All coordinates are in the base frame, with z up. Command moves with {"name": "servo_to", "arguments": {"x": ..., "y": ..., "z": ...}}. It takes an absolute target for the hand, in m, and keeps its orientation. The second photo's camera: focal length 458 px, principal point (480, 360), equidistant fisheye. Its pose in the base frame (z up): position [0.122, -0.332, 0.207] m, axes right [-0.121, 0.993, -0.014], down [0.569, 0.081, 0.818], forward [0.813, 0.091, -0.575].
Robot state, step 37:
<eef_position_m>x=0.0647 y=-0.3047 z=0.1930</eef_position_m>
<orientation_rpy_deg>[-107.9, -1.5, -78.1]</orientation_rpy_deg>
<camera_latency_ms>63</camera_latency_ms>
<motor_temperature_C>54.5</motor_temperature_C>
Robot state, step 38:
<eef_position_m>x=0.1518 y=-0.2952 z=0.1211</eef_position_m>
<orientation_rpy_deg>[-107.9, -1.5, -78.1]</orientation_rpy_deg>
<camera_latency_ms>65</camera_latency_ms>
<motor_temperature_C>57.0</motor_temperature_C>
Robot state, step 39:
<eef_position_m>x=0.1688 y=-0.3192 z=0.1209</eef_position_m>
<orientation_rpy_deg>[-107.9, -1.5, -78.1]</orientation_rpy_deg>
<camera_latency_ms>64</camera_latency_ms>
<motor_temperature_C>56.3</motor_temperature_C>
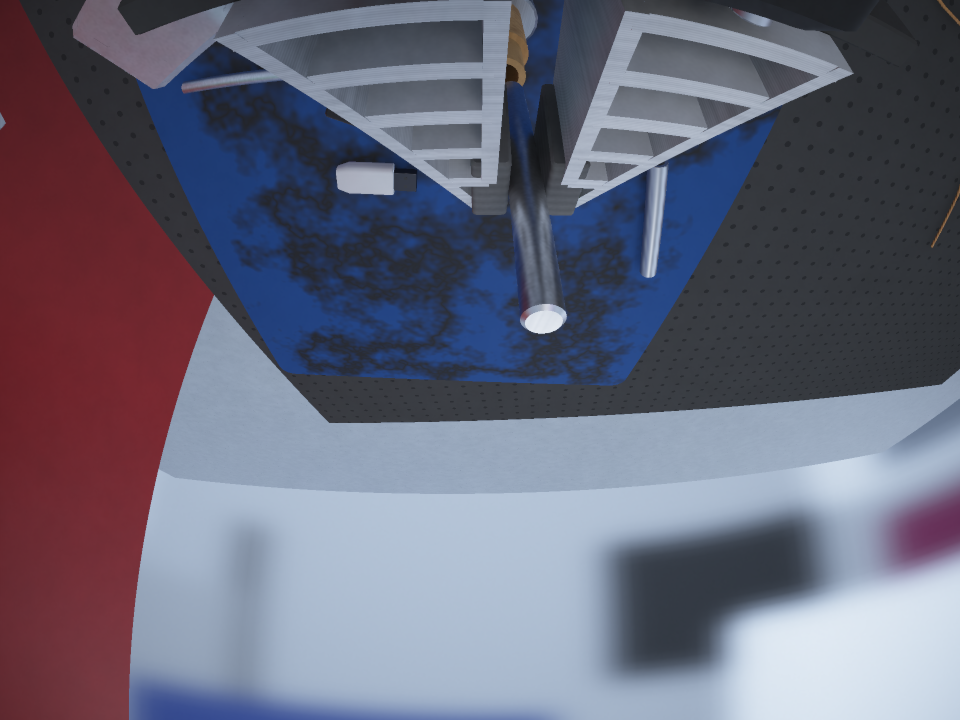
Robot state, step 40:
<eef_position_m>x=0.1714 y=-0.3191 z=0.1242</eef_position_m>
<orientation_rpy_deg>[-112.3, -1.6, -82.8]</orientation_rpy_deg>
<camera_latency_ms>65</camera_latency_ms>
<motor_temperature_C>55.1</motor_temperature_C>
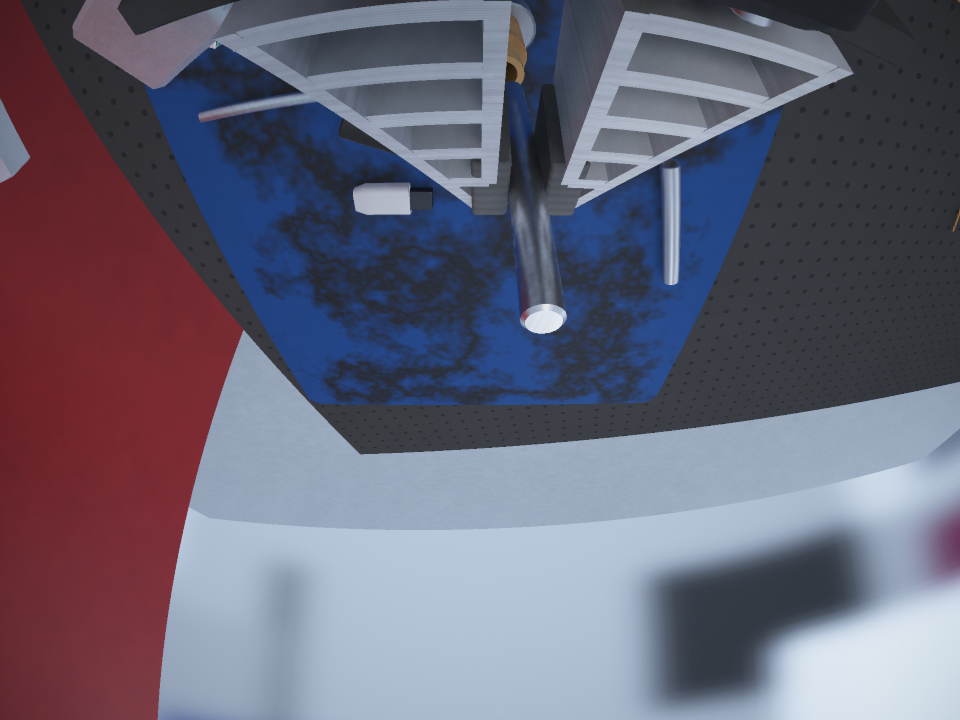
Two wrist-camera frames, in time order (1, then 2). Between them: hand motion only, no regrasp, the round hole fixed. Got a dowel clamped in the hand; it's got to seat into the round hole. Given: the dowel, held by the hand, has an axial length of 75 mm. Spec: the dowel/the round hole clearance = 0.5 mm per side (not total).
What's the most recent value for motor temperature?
55.1 C
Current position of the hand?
x=0.1714 y=-0.3191 z=0.1242
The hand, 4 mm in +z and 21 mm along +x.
{"name": "servo_to", "arguments": {"x": 0.1924, "y": -0.3191, "z": 0.1282}}
